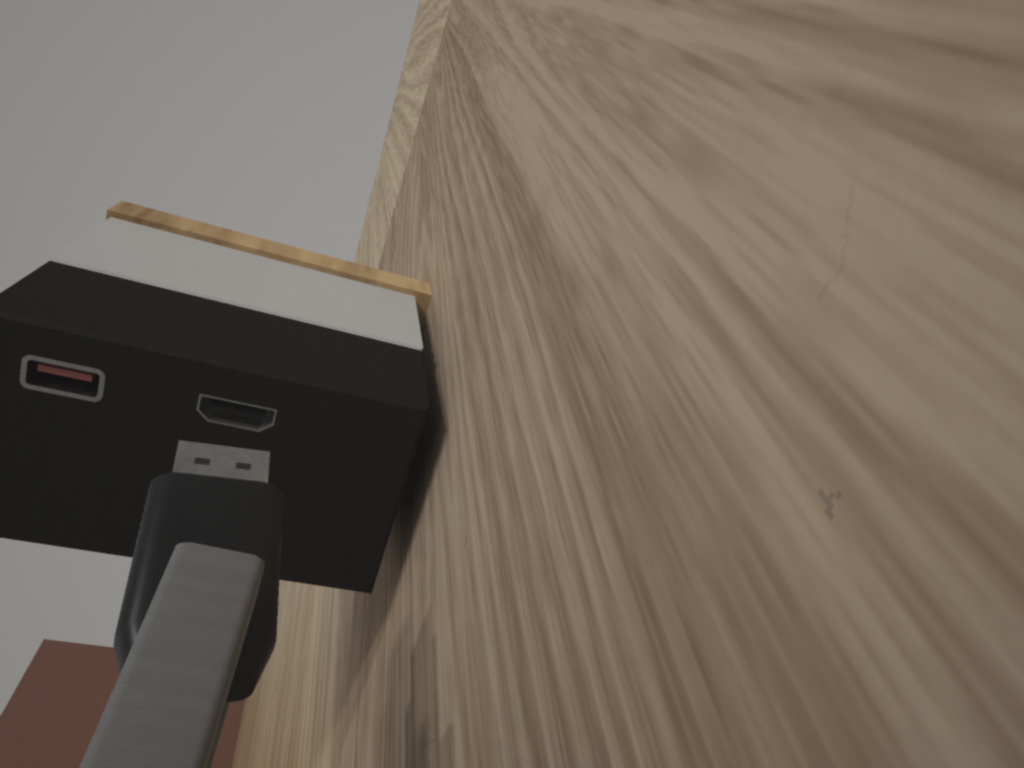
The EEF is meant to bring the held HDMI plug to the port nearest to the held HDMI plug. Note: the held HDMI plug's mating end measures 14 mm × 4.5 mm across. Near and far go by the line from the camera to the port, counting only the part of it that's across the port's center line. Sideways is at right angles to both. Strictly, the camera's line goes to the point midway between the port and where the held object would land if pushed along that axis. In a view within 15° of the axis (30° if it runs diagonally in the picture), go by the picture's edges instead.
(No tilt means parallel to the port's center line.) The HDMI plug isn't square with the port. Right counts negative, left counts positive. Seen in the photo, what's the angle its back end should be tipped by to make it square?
8°
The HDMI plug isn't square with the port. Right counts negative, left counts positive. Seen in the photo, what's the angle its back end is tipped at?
-8°
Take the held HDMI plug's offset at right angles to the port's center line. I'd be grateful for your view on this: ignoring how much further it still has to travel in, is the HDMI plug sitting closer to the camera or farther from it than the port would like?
closer
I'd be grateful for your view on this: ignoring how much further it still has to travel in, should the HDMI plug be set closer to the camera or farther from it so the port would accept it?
farther
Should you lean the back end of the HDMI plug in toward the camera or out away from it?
toward
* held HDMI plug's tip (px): (223, 454)
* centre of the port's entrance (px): (236, 414)
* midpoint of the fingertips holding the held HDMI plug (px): (212, 606)
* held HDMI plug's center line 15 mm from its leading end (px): (213, 525)
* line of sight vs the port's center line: 27°
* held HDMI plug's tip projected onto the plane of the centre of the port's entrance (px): (251, 378)
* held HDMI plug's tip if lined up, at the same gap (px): (205, 497)
